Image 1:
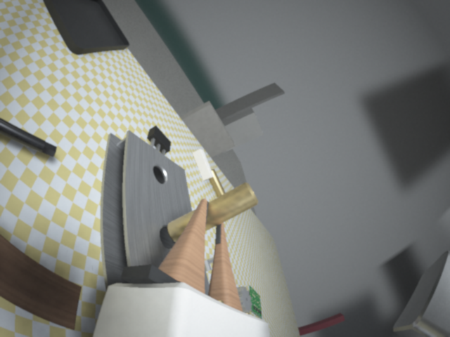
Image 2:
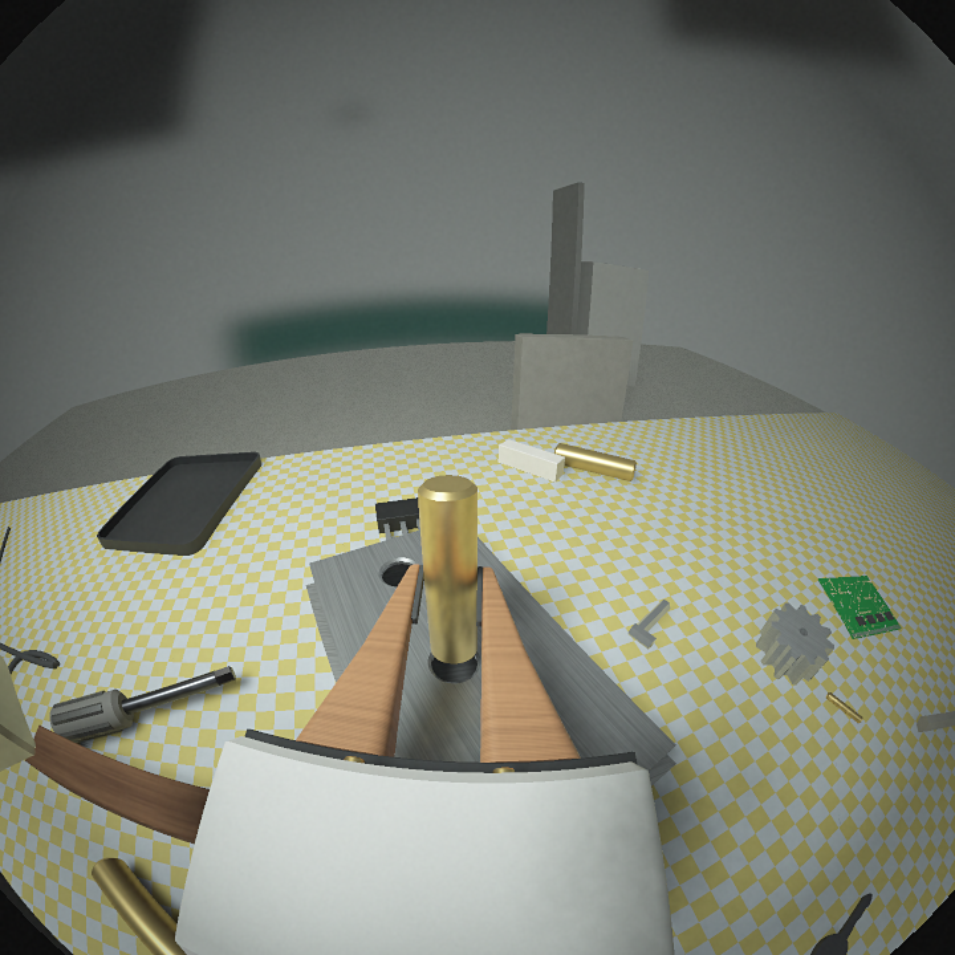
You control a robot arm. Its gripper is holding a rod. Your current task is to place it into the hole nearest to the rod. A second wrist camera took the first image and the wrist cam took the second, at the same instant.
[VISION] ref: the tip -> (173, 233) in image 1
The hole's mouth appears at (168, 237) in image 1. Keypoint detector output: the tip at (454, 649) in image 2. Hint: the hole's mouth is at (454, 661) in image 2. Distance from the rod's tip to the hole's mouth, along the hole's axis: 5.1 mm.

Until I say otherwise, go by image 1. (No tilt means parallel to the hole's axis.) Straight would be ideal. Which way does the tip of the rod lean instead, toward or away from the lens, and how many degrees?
Toward the lens, 6°
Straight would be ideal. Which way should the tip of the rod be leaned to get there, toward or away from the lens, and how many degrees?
Away from the lens, 6°
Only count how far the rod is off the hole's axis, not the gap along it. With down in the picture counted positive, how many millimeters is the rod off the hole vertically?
-2.0 mm
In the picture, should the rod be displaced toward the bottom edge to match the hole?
Yes
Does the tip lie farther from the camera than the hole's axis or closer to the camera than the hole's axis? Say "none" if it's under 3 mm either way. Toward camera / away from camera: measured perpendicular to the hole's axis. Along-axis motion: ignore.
none
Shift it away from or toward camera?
Toward
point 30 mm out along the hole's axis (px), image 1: (196, 228)
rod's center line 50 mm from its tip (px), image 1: (222, 209)
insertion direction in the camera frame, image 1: [-0.89, 0.40, 0.22]
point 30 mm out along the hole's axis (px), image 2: (452, 620)
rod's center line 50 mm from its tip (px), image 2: (449, 555)
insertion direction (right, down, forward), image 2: [-0.01, 0.86, 0.50]
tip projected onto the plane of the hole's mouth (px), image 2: (454, 656)
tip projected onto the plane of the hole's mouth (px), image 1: (168, 234)
